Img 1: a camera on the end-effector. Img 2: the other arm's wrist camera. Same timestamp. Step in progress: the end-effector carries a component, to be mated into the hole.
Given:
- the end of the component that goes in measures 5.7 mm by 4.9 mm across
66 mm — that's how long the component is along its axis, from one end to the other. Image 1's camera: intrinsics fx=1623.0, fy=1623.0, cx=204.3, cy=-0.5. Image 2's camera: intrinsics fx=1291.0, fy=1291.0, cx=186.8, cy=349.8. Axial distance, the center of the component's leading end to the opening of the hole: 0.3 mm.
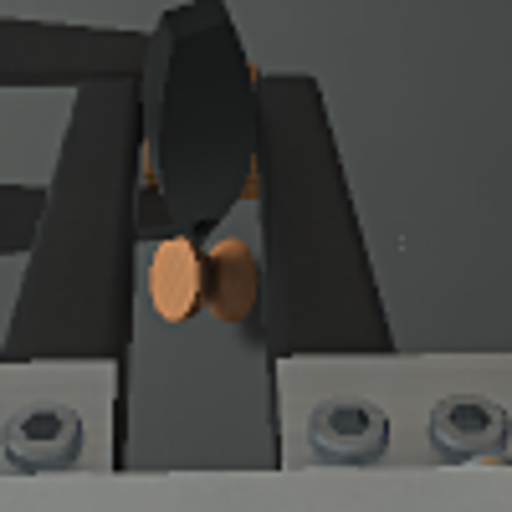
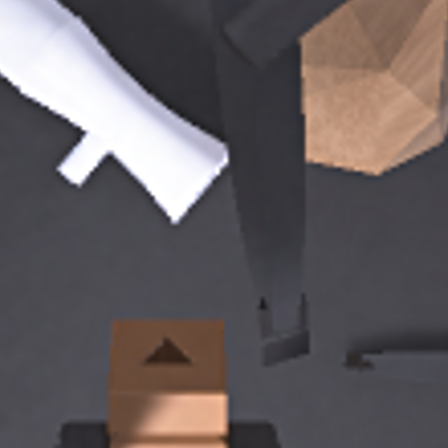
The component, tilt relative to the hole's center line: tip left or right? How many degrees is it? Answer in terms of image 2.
right, 6.2°

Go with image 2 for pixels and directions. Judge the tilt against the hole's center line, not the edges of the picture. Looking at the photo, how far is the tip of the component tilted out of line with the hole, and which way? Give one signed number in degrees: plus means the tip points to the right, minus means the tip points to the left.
6.2°

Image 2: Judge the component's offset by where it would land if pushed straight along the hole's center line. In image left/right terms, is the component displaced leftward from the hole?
No

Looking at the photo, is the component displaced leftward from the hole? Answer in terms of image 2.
No

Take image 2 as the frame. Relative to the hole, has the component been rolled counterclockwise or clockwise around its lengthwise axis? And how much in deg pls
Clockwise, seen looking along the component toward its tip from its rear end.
counterclockwise, 20.2°

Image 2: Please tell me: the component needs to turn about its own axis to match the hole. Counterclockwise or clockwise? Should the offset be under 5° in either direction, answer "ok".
clockwise
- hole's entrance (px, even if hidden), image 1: (202, 117)
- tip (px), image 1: (201, 224)
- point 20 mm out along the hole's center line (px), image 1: (199, 79)
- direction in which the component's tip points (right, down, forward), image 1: [0.00, 0.38, 0.93]
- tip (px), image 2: (281, 353)
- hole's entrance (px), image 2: (167, 353)
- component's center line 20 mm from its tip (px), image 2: (268, 200)
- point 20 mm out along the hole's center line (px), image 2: (165, 201)
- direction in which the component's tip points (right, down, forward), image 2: [0.11, 0.80, 0.59]
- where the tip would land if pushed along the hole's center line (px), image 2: (280, 355)
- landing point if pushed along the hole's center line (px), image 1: (201, 224)

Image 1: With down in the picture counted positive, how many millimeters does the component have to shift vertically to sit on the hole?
-12.9 mm

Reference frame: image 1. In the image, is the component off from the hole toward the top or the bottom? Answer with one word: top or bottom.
bottom
